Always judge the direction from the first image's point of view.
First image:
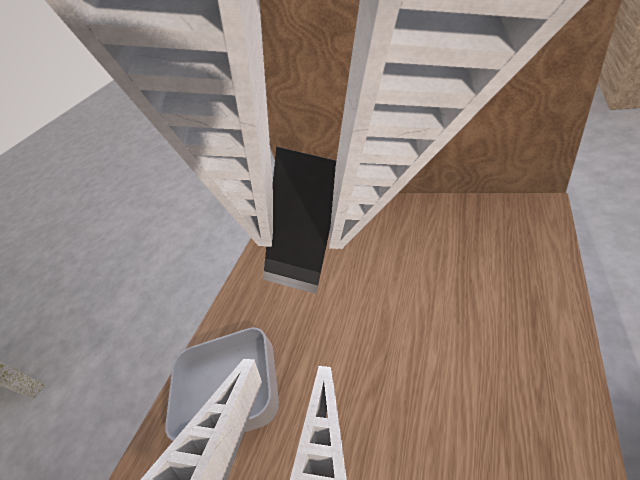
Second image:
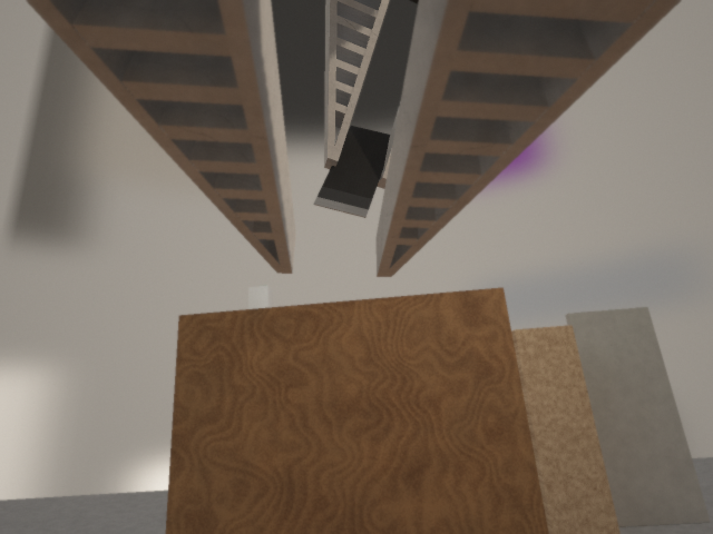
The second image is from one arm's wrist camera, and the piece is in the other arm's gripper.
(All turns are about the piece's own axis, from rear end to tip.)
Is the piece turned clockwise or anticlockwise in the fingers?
Clockwise
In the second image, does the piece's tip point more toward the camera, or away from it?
Toward
